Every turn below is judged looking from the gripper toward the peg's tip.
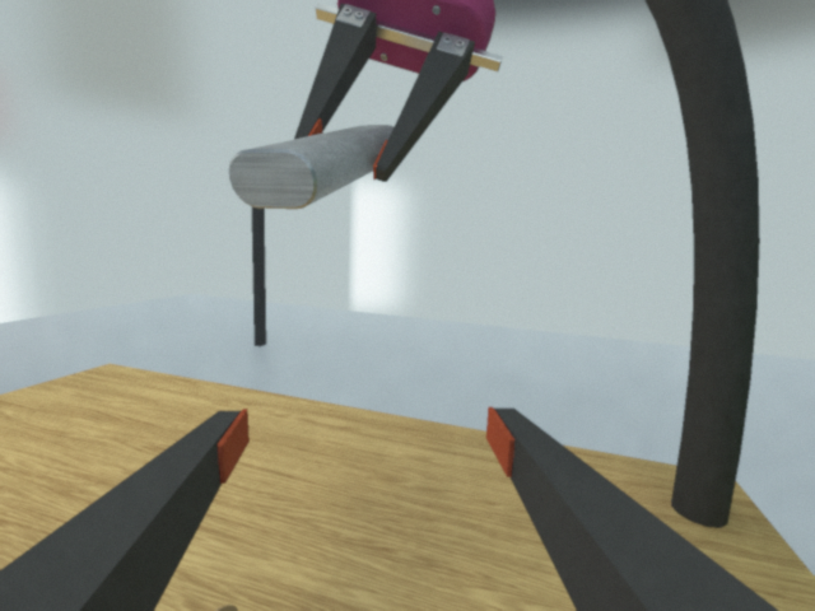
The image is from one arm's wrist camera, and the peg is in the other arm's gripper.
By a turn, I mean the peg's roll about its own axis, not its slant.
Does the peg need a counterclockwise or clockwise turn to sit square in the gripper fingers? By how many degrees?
16° counterclockwise
